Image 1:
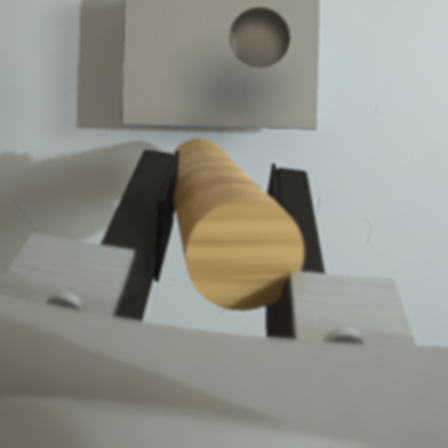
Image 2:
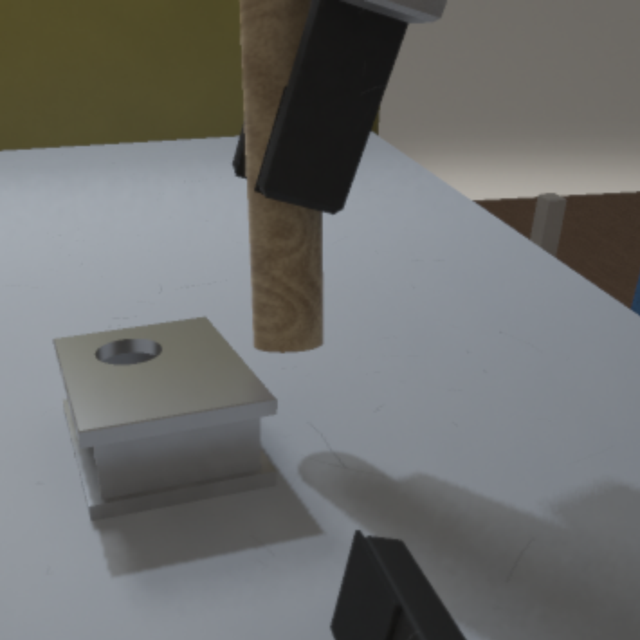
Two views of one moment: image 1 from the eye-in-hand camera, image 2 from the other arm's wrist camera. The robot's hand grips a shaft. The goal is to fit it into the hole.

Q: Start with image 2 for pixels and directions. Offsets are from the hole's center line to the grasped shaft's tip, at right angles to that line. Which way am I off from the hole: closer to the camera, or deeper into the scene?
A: Closer to the camera.
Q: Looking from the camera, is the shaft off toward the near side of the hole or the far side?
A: Near side
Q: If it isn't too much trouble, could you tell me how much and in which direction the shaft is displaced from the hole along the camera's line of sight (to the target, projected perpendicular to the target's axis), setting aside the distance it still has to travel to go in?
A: 6.6 mm toward the camera
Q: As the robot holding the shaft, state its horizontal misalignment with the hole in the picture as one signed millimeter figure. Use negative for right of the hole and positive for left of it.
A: -44.4 mm
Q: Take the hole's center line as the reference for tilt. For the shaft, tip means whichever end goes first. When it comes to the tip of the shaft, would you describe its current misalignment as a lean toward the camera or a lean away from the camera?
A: Toward
